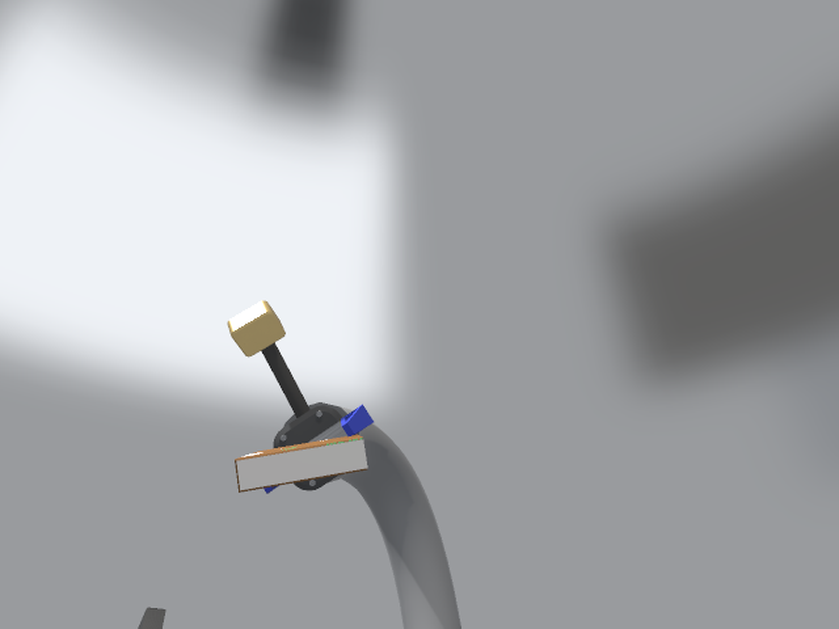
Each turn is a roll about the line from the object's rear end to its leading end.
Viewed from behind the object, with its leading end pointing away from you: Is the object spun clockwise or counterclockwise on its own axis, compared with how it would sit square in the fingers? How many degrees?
Counterclockwise, 24.5°
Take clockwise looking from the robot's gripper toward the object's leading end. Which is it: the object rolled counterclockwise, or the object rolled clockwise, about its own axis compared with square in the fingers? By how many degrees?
Counterclockwise, 24.5°
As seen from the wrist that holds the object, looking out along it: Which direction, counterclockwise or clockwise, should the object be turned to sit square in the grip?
Clockwise
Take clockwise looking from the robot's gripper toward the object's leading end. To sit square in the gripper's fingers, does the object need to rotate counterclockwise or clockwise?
Clockwise
